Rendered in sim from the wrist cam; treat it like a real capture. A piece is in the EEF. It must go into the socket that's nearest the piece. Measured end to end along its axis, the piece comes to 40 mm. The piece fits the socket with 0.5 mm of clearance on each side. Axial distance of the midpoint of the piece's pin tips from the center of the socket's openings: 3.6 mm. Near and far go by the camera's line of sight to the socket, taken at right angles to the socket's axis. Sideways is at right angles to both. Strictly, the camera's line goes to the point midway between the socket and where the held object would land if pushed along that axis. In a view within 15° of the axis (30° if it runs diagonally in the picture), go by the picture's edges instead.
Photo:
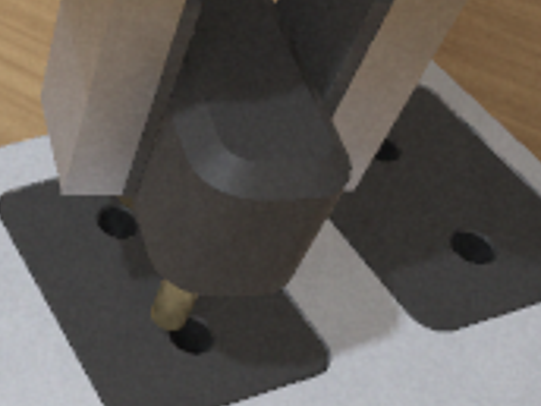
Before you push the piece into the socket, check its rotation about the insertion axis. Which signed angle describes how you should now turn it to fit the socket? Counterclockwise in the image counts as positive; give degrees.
+17.1°
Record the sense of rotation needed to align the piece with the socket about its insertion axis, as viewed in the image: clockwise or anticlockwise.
anticlockwise
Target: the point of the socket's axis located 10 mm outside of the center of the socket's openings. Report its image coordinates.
[170, 232]
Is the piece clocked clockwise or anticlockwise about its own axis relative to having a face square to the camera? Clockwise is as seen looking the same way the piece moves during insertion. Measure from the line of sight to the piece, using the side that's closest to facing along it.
Anticlockwise
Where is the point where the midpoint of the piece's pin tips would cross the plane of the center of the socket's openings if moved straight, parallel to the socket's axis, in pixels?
[143, 270]
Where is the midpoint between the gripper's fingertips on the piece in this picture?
[187, 145]
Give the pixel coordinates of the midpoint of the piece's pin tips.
[149, 255]
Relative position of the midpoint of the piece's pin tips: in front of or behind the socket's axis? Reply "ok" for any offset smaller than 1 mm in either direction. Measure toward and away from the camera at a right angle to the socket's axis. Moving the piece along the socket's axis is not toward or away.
ok
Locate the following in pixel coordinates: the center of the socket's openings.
[152, 275]
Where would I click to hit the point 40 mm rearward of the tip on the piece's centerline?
[233, 40]
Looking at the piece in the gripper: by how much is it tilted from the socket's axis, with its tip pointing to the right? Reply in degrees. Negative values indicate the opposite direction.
0.0
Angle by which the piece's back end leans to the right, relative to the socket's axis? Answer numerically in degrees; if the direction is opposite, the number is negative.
0.0
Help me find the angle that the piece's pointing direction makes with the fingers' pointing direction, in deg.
0.0°
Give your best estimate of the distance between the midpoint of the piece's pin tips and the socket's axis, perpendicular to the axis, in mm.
1.3 mm
